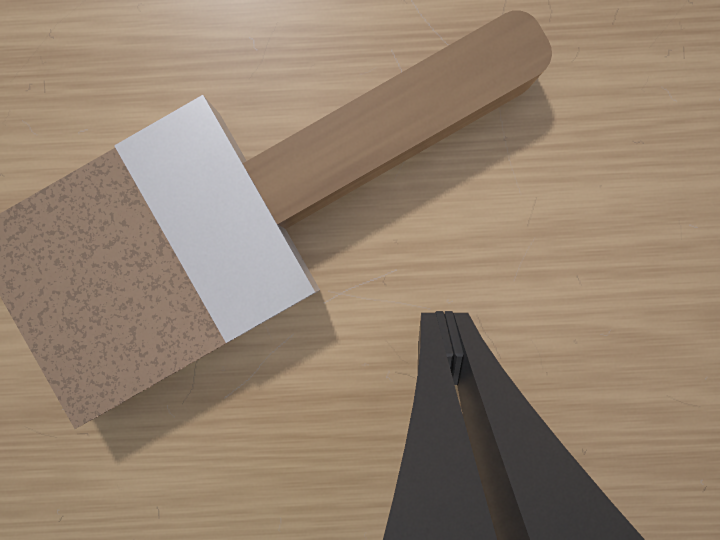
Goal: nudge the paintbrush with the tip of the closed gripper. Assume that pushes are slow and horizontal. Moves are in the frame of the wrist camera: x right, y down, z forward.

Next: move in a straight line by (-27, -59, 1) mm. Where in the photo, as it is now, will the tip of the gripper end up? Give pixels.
(341, 106)

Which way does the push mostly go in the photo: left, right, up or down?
up

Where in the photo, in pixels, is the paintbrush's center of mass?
(232, 216)

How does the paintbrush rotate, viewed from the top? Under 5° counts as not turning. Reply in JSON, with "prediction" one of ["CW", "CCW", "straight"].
{"prediction": "CCW"}

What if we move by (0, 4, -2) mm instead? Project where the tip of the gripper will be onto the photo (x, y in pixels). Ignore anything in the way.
(442, 340)

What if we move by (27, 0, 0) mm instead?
(543, 325)

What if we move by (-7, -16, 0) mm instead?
(415, 267)
